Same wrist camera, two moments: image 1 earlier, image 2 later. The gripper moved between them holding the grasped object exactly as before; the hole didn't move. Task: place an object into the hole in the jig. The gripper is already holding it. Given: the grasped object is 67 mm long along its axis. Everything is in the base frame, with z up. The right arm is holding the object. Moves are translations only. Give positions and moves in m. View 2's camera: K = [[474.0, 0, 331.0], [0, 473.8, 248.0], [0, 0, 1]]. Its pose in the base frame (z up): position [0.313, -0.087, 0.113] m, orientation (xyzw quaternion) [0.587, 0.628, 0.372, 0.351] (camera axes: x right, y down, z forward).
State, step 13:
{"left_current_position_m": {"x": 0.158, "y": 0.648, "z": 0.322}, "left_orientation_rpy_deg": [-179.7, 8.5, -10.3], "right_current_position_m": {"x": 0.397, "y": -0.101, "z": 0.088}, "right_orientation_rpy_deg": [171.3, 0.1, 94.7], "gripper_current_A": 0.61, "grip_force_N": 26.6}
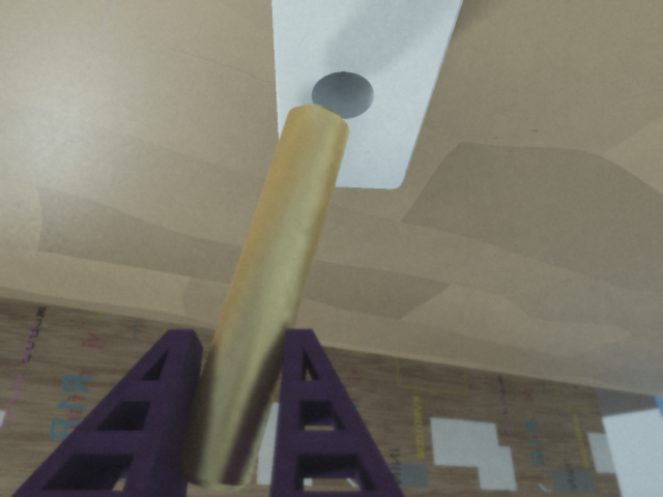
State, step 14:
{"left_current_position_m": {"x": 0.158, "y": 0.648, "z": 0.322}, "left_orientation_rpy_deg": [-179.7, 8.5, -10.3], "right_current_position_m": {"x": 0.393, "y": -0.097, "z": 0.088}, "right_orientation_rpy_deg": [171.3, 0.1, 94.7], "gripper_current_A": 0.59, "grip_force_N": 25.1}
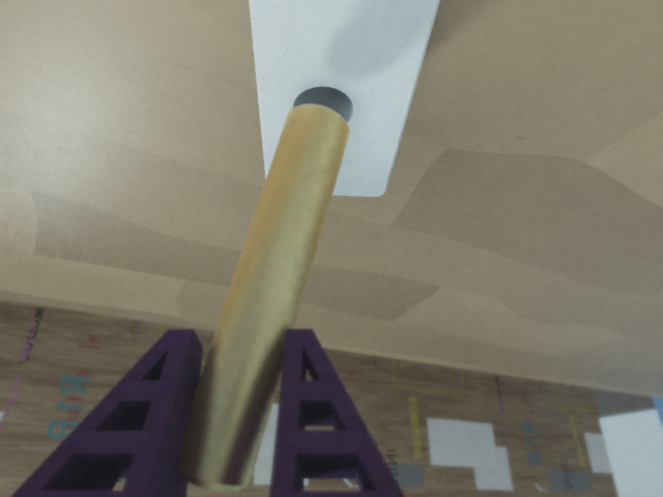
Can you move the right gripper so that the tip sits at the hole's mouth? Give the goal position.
{"x": 0.398, "y": -0.096, "z": 0.080}

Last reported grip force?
25.1 N

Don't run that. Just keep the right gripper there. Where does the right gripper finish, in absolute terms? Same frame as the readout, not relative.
{"x": 0.393, "y": -0.097, "z": 0.088}
